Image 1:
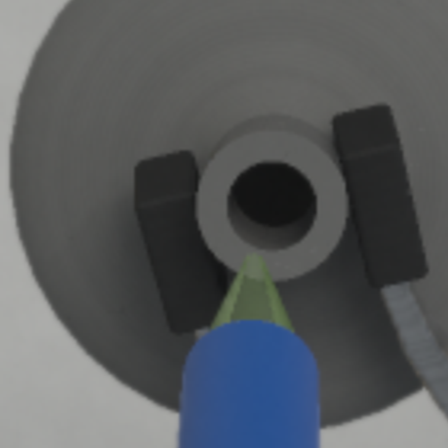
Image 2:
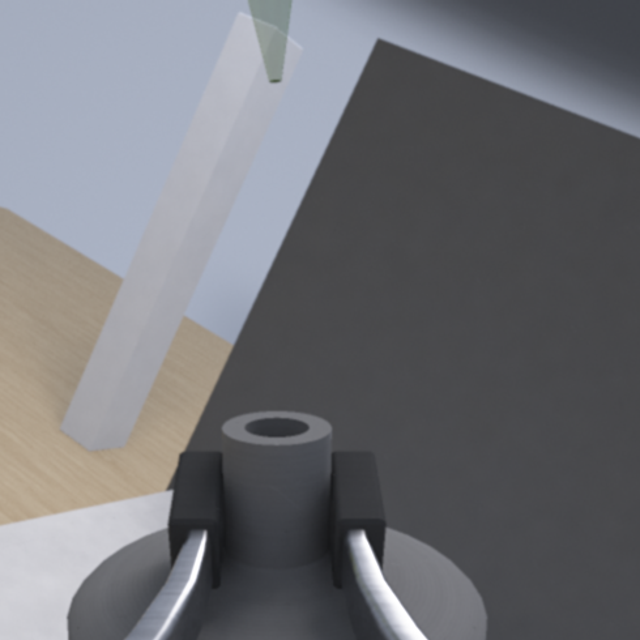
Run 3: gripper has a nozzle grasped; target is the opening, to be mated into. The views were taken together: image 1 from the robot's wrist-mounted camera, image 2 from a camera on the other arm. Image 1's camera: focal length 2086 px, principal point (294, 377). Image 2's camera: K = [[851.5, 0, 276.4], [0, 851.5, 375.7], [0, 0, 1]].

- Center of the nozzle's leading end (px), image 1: (254, 262)
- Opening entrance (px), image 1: (271, 206)
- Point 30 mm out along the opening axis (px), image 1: (266, 250)
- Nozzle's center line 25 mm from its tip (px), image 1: (249, 424)
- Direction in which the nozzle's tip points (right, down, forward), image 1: [0.00, -0.51, 0.86]
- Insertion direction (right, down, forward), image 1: [0.01, -0.22, 0.98]
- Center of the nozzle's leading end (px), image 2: (275, 81)
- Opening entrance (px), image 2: (276, 427)
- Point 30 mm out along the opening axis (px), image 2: (276, 217)
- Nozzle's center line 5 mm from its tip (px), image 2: (272, 41)
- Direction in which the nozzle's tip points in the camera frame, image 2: [0.06, 0.84, 0.54]
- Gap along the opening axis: 48 mm
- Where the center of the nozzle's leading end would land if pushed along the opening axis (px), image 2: (275, 423)
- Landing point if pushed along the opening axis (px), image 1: (265, 188)

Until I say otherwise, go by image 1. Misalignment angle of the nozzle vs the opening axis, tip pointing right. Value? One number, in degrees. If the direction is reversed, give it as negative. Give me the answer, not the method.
-1

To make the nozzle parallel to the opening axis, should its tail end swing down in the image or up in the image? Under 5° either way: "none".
Up

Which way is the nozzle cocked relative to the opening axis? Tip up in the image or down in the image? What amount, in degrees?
Up, 19°

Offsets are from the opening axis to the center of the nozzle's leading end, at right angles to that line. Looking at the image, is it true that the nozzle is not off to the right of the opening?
Yes

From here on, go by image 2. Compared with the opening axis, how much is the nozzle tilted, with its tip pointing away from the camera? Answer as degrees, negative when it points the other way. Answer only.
18

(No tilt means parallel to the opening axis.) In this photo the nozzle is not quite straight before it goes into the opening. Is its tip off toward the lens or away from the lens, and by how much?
Away from the lens, 18°
